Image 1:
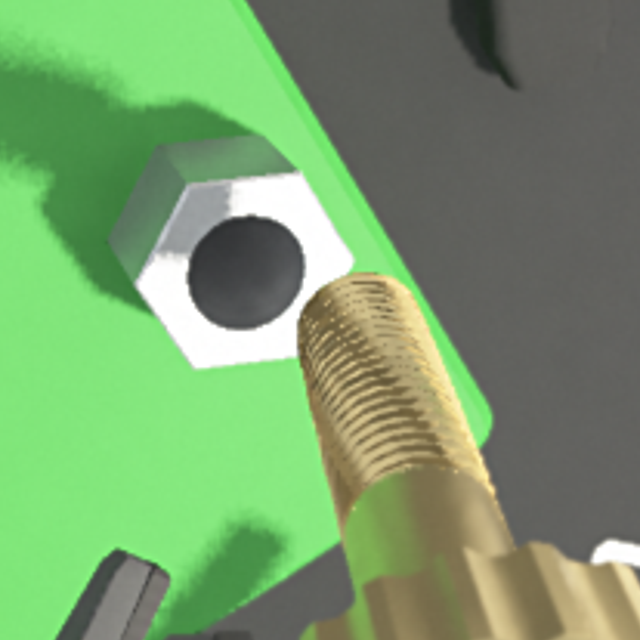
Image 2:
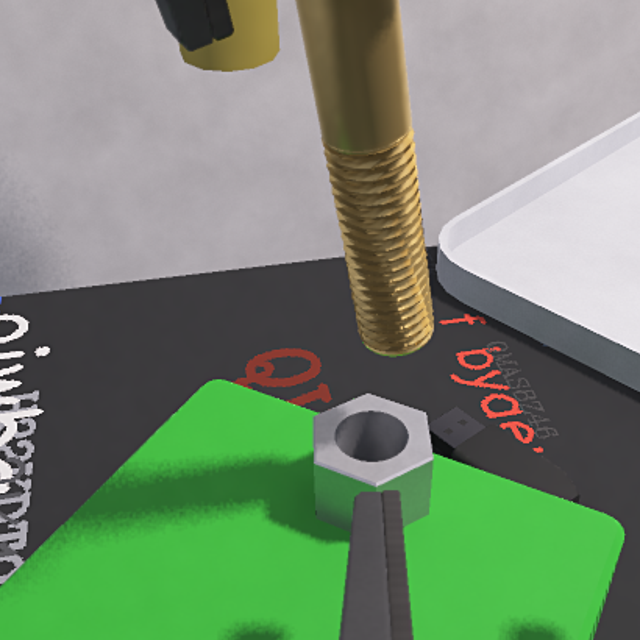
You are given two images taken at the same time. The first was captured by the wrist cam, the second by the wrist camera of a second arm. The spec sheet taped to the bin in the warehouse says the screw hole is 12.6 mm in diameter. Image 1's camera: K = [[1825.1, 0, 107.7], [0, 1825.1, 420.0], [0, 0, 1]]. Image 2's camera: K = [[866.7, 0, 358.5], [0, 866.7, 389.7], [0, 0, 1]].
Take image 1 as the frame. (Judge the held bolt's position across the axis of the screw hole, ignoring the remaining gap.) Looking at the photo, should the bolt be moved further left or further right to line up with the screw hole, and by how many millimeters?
Further left, 5.1 mm
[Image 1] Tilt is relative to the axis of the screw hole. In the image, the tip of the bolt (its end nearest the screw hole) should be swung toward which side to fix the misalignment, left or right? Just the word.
left
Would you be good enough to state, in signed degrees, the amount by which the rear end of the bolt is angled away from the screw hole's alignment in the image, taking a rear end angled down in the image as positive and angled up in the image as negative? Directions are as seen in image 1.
+2°
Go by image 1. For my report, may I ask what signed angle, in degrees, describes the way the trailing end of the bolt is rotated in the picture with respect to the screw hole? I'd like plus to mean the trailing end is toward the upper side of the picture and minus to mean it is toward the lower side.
-2°
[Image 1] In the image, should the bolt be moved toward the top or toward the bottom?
Bottom
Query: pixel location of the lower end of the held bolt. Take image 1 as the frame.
[357, 329]
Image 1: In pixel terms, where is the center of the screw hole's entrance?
[246, 273]
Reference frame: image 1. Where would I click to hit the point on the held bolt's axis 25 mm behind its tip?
[399, 460]
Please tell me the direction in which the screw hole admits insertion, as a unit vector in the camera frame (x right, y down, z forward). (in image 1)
[-0.20, -0.41, 0.89]
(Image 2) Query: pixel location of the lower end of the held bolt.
[396, 331]
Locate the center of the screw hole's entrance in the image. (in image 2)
[371, 435]
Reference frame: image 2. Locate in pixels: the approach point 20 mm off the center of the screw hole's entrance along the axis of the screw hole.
[373, 341]
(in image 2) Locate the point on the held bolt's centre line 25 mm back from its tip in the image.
[377, 201]
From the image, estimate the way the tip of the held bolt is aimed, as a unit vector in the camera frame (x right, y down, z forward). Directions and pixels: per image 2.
[0.14, 0.66, 0.74]
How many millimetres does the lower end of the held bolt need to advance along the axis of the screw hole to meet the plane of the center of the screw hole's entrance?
19.2 mm
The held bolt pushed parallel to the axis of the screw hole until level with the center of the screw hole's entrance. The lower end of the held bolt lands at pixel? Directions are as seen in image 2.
[393, 421]
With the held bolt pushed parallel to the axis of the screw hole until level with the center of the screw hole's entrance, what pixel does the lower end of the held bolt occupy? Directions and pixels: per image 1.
[296, 259]
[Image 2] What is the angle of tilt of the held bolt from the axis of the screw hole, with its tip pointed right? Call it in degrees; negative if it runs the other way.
8
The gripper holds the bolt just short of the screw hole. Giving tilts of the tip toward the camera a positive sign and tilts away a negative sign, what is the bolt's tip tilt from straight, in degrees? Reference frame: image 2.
-8°
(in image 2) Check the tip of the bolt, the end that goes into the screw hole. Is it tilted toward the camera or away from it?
Away from it
